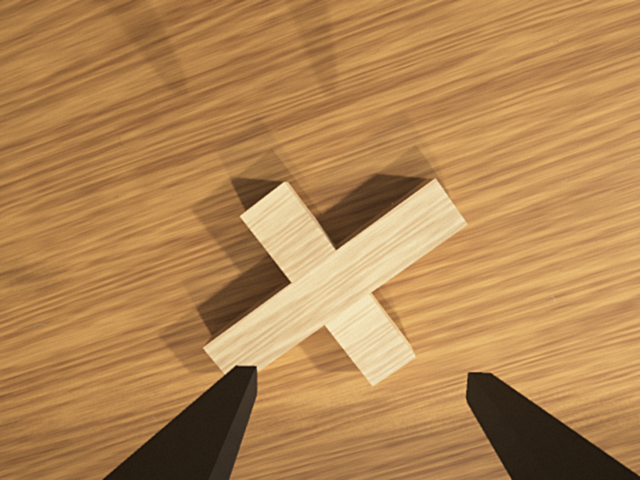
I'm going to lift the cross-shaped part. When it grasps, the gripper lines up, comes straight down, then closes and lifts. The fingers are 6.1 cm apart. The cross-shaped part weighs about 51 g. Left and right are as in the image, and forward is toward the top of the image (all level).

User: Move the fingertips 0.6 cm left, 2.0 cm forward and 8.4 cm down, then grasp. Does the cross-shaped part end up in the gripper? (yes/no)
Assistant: no

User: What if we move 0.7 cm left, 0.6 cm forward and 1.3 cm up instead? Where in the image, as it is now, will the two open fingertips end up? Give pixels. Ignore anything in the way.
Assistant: [218, 381] and [456, 388]
